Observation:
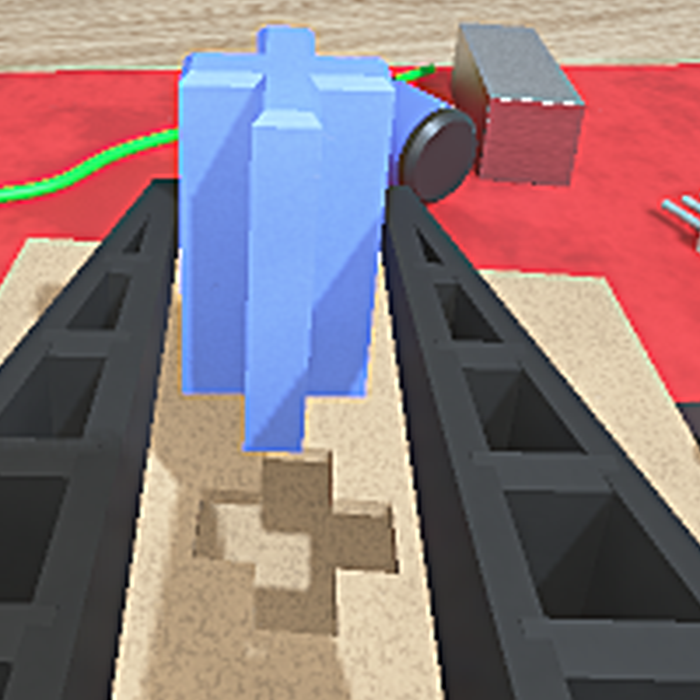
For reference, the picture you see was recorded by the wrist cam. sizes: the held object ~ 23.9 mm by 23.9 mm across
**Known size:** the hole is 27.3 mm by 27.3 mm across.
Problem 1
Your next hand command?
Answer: Tilt the held object's top 4 deg away from the viewer, pivoting on its tip. Twist it 2 deg clockwise, as seen from its top. Shift the held object 5 mm to the right and 5 mm toward the viewer. Then slide it straight in.

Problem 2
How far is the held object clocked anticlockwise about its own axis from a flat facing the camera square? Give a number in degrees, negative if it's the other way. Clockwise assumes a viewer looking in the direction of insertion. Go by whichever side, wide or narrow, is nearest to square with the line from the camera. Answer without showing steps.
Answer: 2

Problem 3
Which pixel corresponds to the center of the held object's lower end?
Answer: (273, 380)

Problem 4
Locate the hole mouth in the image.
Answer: (296, 528)

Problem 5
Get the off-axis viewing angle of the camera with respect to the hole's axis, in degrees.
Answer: 39 deg

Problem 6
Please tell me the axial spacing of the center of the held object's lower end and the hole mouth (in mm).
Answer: 20 mm

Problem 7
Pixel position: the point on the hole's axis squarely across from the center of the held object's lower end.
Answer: (305, 414)

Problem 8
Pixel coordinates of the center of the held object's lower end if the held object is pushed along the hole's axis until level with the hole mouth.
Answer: (266, 491)
